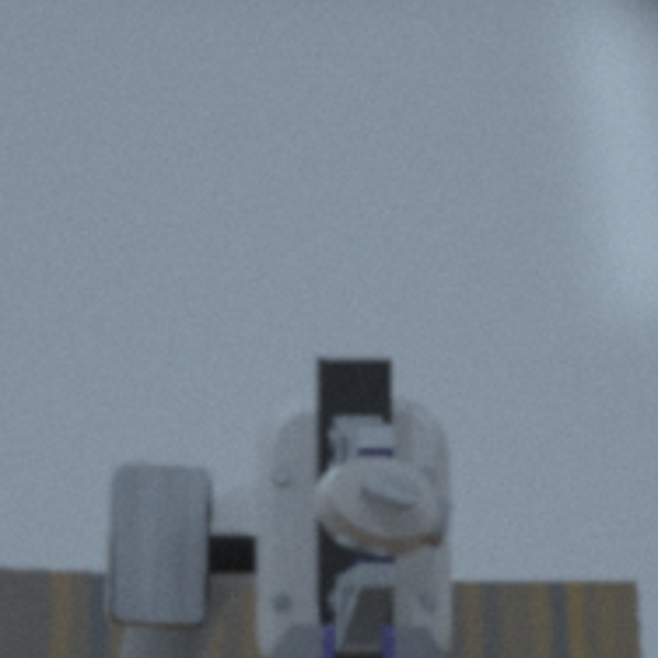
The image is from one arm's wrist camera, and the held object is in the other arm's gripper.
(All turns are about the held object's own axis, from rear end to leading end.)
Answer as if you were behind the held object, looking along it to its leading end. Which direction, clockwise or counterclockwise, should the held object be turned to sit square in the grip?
Clockwise

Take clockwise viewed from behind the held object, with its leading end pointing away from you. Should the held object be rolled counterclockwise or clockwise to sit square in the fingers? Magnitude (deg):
19° clockwise
